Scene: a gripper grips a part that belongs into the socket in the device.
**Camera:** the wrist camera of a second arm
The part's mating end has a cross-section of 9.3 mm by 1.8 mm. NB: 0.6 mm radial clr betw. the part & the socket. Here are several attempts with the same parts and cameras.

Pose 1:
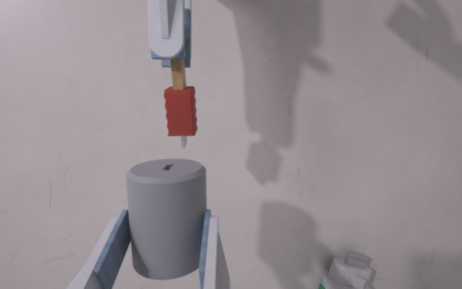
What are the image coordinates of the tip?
[184, 145]
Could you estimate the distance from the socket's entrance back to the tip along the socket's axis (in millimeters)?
3.3

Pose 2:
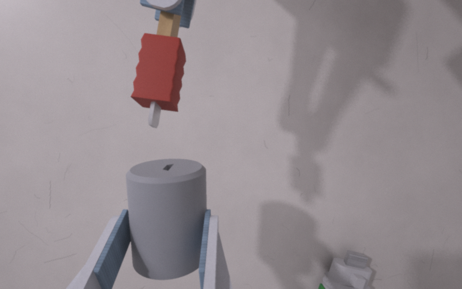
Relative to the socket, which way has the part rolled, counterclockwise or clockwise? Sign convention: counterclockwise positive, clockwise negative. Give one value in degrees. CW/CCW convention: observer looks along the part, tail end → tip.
0.5
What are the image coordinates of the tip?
[152, 126]
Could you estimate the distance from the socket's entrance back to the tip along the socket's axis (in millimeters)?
20.2

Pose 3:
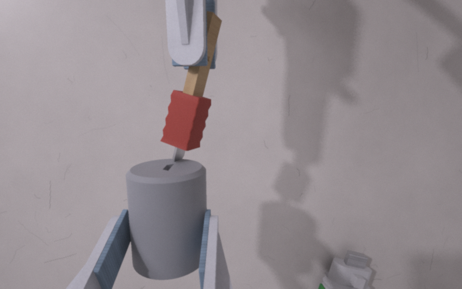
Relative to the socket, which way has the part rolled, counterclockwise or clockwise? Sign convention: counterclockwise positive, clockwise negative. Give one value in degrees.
-18.9
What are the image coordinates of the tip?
[177, 160]
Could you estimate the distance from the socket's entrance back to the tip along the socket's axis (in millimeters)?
0.5

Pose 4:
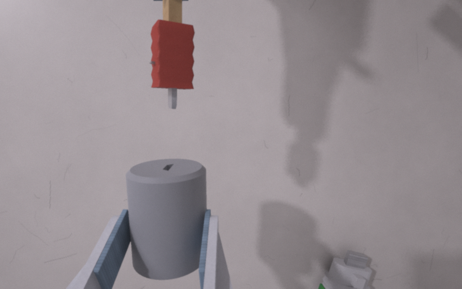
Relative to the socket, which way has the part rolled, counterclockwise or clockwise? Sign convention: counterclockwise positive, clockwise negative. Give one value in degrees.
26.3
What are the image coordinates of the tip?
[171, 108]
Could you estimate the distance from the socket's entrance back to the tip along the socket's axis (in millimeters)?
26.0

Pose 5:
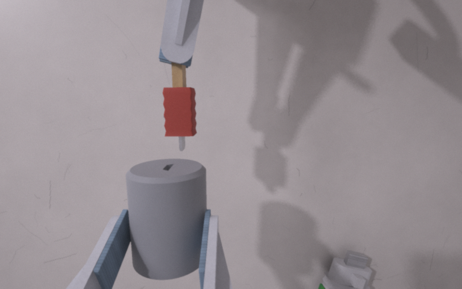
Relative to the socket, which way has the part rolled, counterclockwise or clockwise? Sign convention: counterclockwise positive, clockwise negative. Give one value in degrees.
-0.2
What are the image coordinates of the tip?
[182, 150]
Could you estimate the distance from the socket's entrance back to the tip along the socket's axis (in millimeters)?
2.8

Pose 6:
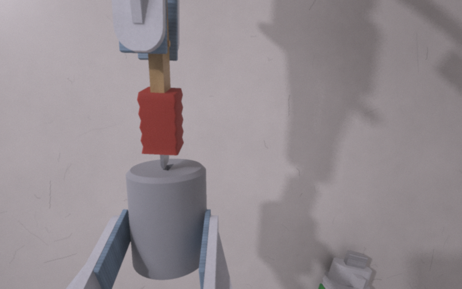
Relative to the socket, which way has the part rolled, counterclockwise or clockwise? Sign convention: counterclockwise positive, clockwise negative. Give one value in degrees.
0.0
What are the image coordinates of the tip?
[164, 165]
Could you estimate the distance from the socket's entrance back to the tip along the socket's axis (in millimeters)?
1.6

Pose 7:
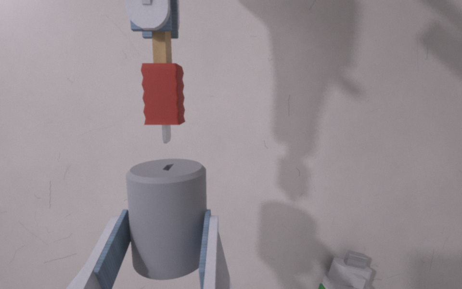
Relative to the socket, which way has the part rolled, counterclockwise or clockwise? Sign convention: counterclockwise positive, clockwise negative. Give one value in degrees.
0.0
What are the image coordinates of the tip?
[166, 142]
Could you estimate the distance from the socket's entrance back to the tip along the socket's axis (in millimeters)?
11.3

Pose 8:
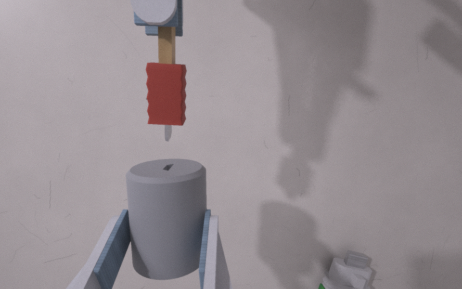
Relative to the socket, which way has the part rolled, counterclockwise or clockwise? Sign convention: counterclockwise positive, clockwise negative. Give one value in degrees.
4.0
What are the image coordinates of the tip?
[168, 139]
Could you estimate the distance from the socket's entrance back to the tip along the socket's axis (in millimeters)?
12.2
